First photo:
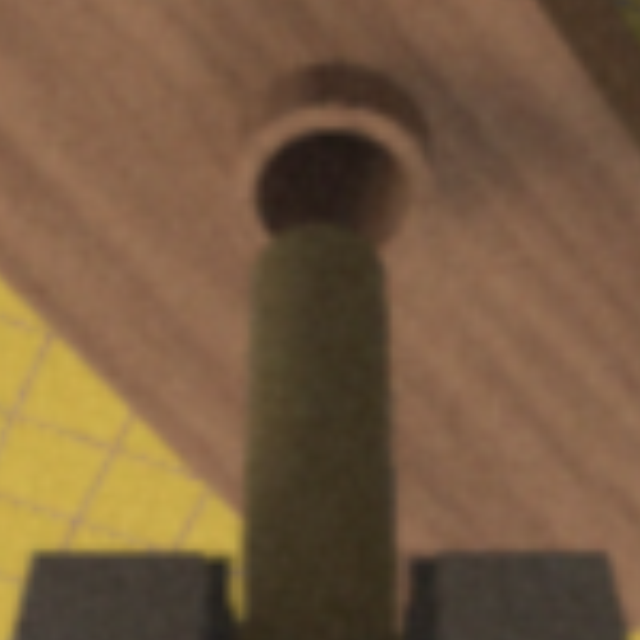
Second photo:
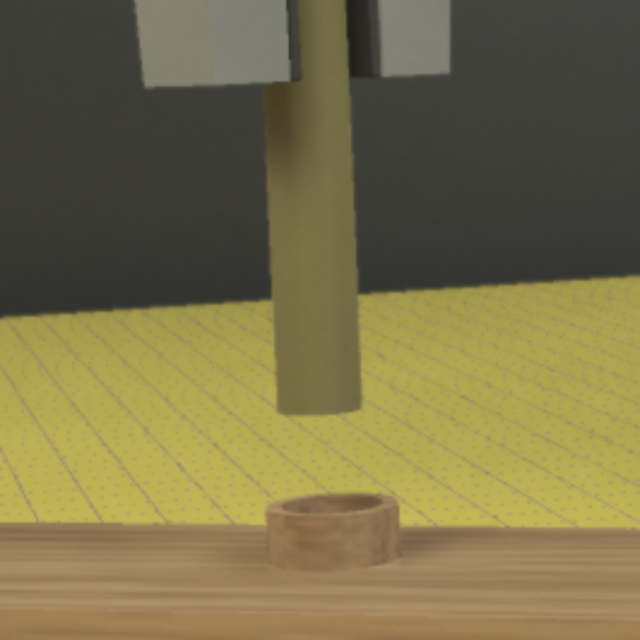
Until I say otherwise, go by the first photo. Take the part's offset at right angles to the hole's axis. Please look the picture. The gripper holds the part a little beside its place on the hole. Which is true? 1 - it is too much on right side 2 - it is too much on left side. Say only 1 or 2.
2
